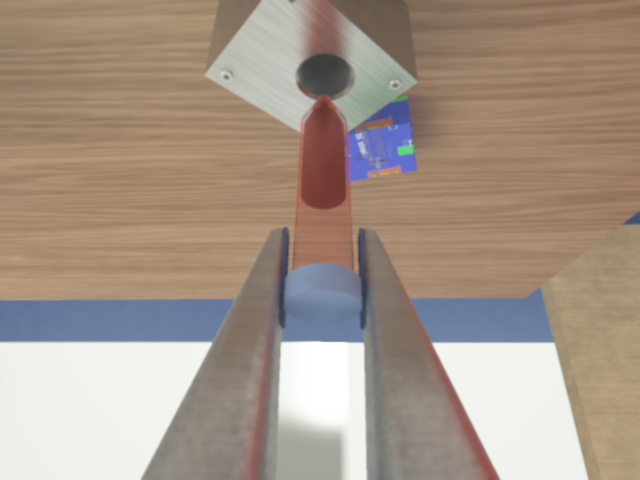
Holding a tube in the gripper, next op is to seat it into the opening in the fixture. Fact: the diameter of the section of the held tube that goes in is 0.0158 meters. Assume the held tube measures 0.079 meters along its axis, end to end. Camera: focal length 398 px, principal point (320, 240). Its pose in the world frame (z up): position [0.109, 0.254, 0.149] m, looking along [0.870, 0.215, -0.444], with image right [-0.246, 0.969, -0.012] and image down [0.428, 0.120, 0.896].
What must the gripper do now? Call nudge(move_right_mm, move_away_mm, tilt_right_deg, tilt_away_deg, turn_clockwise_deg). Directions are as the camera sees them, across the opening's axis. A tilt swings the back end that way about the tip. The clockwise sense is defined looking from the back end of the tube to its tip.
nudge(0.3, -7.6, 0, 7, 0)
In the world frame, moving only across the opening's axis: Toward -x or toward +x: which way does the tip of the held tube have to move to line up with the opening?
-x
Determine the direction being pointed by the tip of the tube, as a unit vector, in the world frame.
[0.12, 0.03, -0.99]
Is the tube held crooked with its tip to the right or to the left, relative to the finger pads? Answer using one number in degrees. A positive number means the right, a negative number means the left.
0
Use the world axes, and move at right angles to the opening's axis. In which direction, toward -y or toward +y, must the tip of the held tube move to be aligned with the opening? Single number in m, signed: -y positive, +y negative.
0.0016
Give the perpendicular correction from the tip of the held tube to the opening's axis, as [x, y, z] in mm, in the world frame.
[-7.4, -1.6, 0.0]
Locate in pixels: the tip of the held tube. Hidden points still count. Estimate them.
(324, 99)
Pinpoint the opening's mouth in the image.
(325, 78)
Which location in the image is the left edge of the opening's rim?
(298, 78)
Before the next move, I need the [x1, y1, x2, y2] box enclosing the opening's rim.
[298, 56, 351, 98]
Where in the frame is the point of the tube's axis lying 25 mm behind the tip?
(323, 150)
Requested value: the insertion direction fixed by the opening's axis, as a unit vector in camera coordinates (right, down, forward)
[0.01, -0.90, 0.44]
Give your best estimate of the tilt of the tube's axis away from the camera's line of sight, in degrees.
37
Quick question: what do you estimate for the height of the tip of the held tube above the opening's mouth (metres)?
0.0017
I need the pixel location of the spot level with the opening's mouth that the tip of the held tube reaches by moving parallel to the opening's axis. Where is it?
(324, 96)
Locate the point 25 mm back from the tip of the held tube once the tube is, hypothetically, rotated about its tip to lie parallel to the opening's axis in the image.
(323, 156)
